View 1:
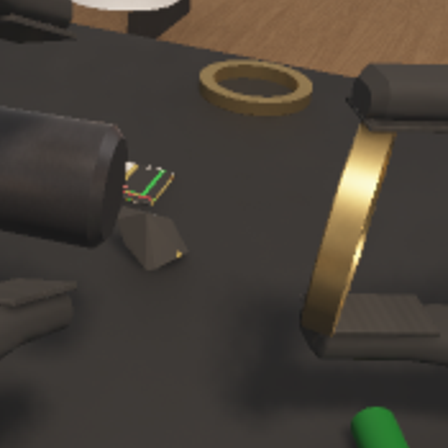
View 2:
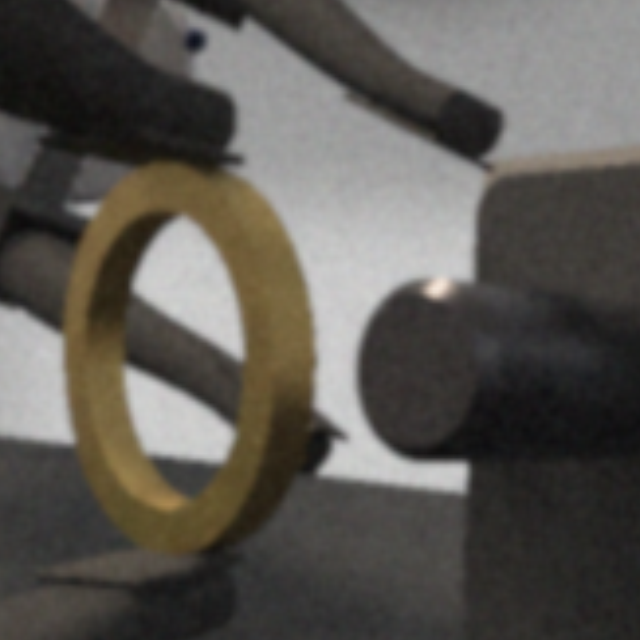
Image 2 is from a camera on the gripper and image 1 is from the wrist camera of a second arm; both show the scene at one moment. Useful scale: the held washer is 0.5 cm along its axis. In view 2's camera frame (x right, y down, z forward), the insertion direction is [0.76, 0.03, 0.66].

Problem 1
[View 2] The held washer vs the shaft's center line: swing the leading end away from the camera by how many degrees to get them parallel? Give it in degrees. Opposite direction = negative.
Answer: 8
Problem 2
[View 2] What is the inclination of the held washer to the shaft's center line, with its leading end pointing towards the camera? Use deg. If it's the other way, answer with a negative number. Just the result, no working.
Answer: 8
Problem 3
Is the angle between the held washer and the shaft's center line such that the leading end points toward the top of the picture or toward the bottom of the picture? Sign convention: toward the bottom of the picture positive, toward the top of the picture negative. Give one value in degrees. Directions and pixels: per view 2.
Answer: -3
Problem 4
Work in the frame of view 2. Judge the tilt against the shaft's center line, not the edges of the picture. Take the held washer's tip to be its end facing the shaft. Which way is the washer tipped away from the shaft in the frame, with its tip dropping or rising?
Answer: rising
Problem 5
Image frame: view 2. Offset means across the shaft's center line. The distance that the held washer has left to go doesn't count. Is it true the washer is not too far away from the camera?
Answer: Yes
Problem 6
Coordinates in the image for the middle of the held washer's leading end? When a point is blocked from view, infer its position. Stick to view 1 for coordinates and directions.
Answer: [336, 217]
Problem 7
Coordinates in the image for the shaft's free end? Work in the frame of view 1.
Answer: [114, 188]
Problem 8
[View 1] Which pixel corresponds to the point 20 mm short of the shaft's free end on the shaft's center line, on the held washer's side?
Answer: [224, 208]
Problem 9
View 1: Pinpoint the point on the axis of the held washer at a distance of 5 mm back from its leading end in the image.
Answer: [365, 225]
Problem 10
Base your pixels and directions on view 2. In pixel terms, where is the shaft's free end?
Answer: [413, 370]
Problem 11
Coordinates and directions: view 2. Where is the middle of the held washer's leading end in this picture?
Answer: [199, 358]
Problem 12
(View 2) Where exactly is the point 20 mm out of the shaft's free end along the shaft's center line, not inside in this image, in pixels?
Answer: [300, 365]
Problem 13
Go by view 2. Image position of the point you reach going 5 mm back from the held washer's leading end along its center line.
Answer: [158, 359]
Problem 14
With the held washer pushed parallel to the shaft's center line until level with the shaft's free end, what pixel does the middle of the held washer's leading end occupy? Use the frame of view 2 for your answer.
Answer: [436, 368]
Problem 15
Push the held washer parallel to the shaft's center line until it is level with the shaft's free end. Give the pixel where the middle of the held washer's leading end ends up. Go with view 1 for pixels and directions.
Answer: [119, 178]
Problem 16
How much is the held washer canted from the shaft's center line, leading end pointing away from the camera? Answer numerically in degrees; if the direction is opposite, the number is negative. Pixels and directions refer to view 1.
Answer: 6
